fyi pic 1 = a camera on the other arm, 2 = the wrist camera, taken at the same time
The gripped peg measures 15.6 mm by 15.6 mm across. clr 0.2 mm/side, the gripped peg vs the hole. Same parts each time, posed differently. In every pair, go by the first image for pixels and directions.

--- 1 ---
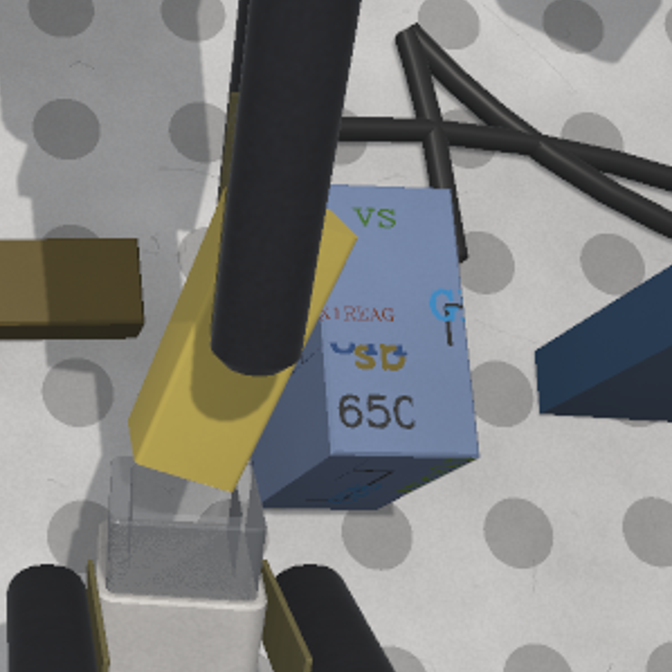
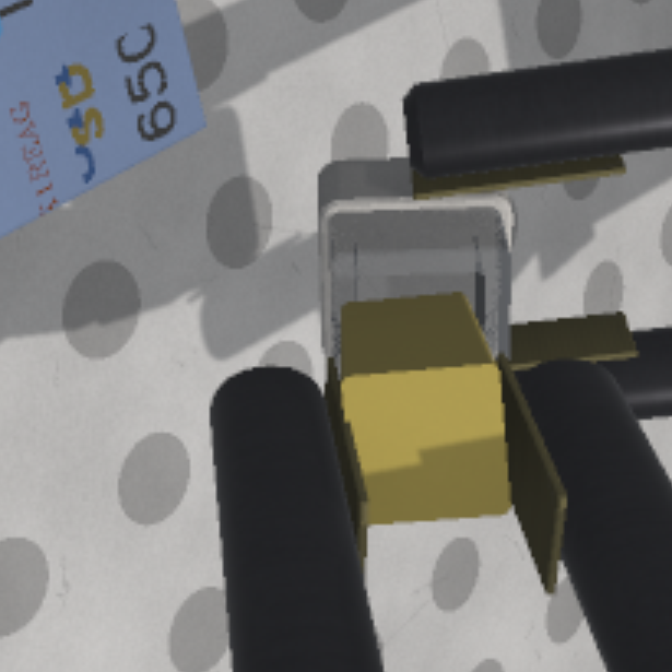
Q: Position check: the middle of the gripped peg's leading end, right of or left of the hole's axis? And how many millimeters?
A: 1.4 mm left
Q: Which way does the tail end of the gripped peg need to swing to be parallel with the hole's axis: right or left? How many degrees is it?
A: 17.5 degrees left
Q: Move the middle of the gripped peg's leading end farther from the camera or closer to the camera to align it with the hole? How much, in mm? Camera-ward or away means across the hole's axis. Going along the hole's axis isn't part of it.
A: 1.7 mm closer
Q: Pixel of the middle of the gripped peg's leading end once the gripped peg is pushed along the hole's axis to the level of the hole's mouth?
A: [176, 483]
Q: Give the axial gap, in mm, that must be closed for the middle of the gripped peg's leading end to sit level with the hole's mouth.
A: 5.0 mm

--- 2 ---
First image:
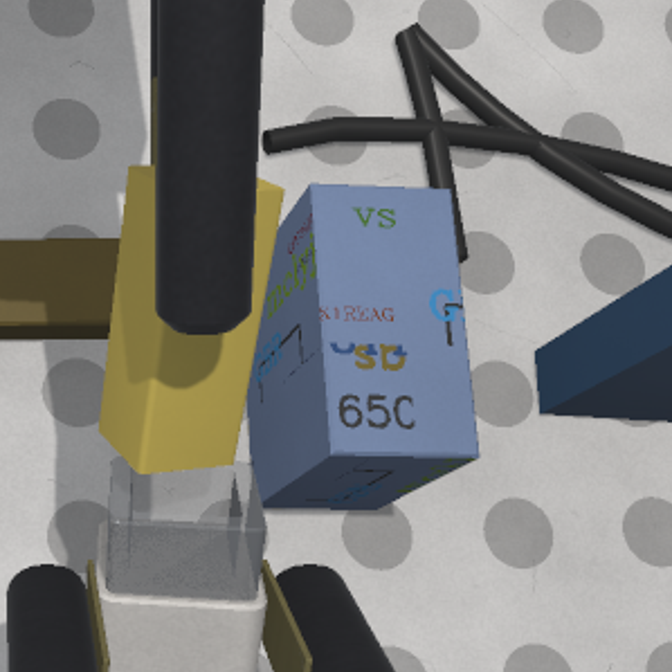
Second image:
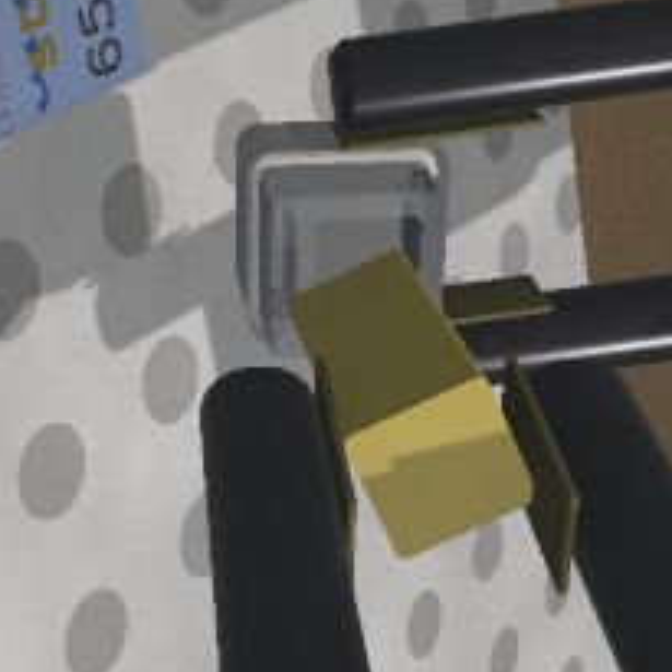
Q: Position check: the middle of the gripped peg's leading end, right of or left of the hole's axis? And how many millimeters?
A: 3.6 mm left
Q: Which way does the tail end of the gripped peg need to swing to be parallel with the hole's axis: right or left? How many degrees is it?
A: 3.3 degrees left
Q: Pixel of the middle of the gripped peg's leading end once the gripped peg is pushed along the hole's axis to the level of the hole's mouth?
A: [161, 488]
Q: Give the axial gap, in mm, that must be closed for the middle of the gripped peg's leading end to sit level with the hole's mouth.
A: 7.0 mm

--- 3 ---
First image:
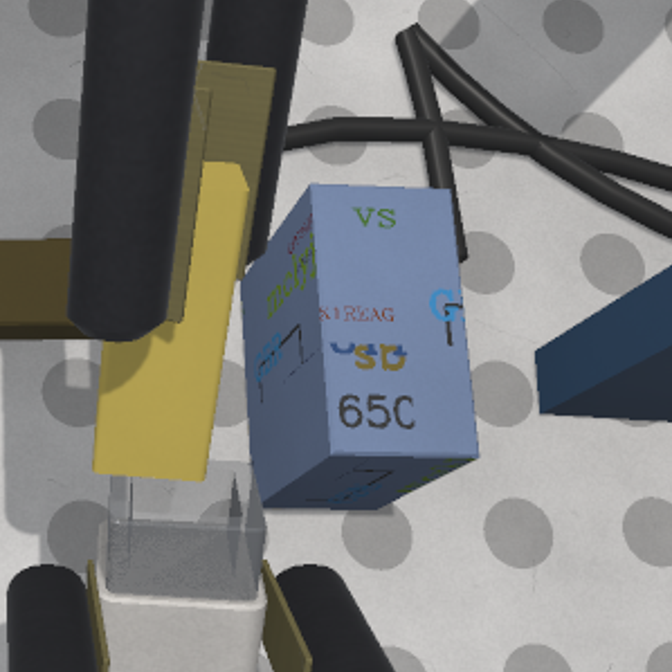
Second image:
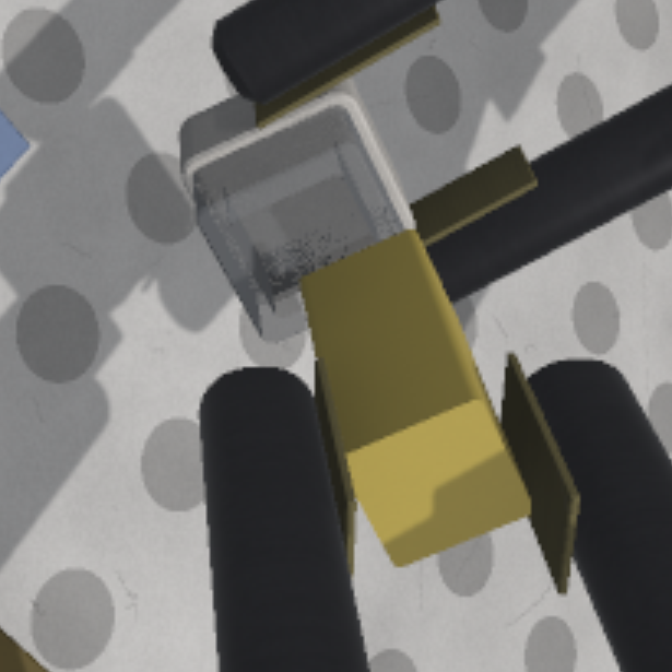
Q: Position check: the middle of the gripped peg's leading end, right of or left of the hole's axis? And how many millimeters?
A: 5.9 mm left
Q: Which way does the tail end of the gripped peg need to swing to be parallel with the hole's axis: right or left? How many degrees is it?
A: 2.2 degrees left
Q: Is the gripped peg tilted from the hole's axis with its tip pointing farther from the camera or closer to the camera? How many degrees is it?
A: 1.4 degrees farther
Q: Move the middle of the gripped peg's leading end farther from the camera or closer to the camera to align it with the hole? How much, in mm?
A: 6.4 mm farther
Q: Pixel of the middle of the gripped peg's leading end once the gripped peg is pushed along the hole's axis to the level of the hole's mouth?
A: [143, 505]
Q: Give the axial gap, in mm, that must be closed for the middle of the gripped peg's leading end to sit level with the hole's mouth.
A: 8.9 mm

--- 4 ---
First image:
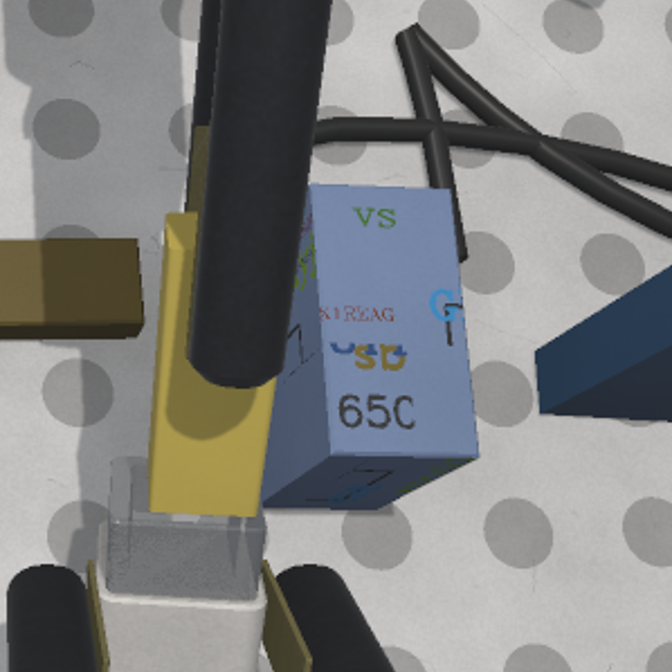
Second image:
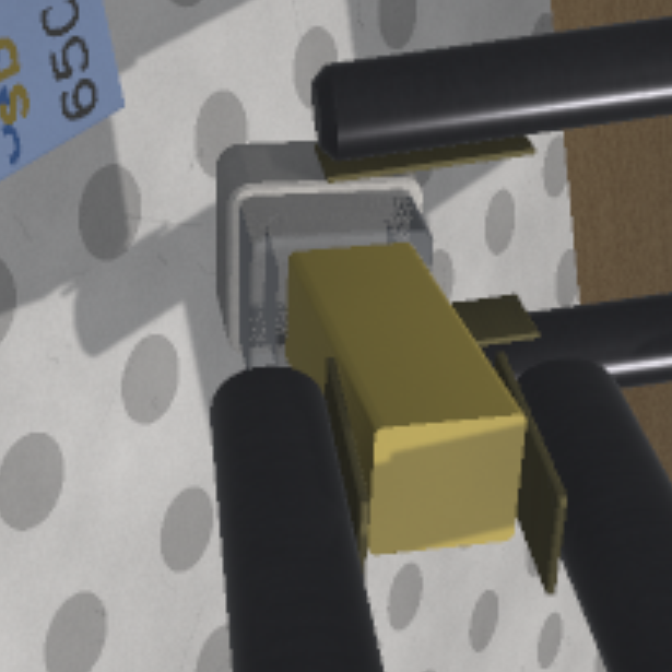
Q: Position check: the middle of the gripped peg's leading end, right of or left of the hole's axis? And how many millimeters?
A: 2.2 mm right
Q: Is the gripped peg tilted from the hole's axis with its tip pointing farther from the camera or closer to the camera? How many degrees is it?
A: 3.9 degrees farther
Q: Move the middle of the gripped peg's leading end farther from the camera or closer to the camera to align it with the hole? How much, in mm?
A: 0.5 mm farther
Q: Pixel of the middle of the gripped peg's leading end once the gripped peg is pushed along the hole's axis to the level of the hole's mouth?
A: [199, 492]
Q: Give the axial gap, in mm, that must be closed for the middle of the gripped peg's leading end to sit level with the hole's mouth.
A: 1.0 mm

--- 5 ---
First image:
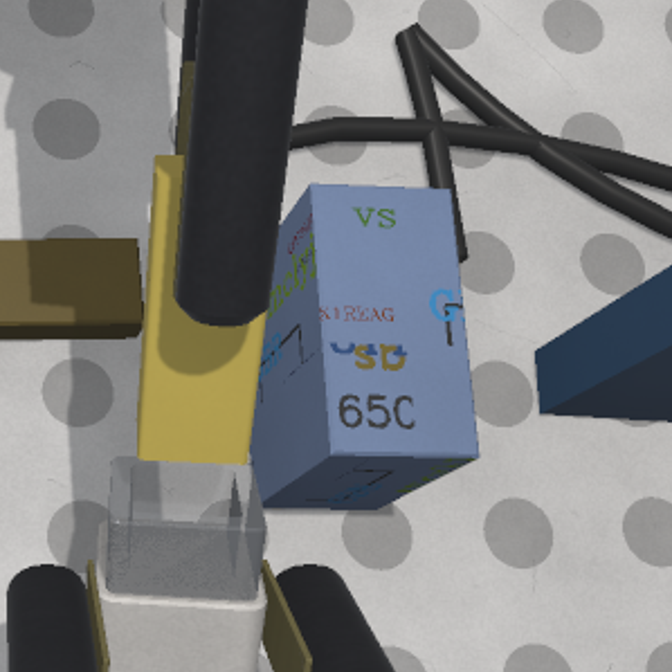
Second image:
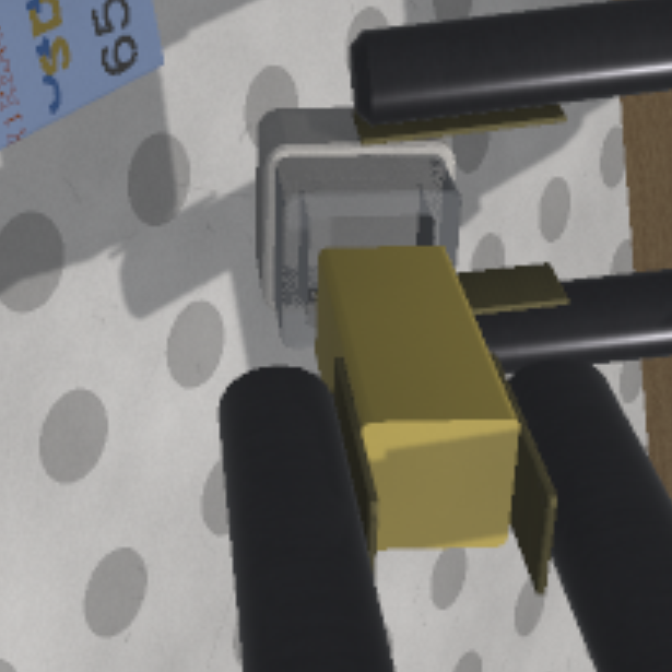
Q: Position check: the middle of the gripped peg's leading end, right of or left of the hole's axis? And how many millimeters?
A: 0.0 mm
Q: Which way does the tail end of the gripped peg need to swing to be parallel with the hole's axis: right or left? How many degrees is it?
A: 0.0 degrees
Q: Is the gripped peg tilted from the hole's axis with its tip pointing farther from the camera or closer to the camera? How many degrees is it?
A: 0.0 degrees
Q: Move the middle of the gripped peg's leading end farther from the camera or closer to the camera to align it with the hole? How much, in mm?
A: 0.0 mm
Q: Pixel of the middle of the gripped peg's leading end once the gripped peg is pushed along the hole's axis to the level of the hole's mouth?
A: [184, 489]
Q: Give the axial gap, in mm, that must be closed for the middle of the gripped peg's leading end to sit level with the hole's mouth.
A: 8.4 mm

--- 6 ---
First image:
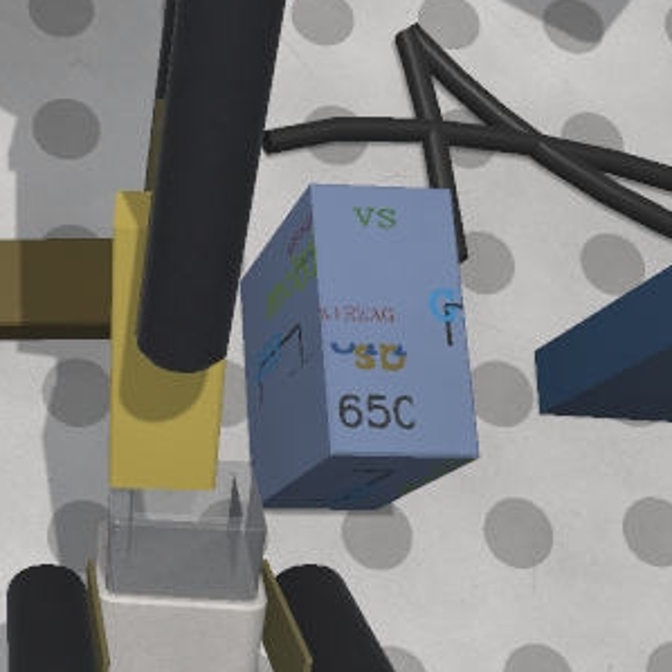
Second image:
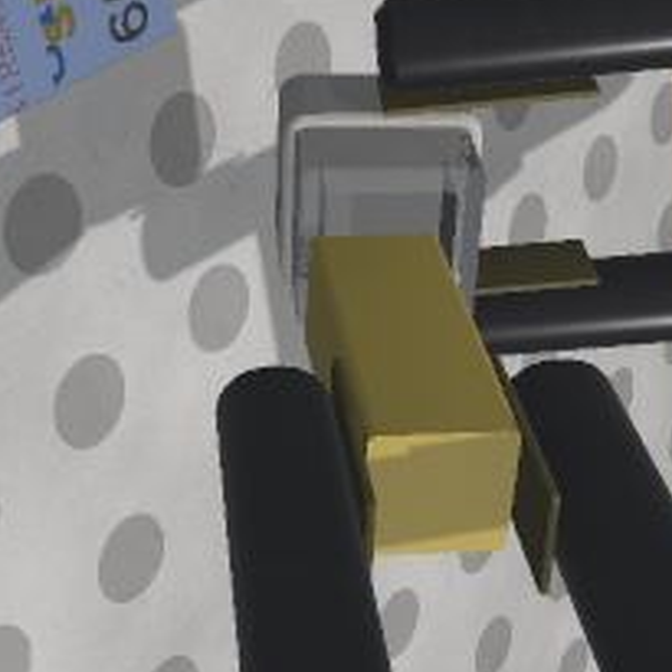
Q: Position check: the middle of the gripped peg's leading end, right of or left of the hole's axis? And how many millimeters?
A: 3.9 mm left
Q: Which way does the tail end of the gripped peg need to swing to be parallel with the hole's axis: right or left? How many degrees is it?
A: 1.6 degrees right
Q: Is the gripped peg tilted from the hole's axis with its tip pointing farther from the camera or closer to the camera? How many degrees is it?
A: 5.0 degrees farther
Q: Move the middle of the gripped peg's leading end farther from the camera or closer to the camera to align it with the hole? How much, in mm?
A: 2.2 mm closer
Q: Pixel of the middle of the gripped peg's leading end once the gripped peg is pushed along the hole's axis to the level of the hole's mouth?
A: [159, 481]
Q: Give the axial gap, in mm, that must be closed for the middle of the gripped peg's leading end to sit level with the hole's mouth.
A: 3.3 mm
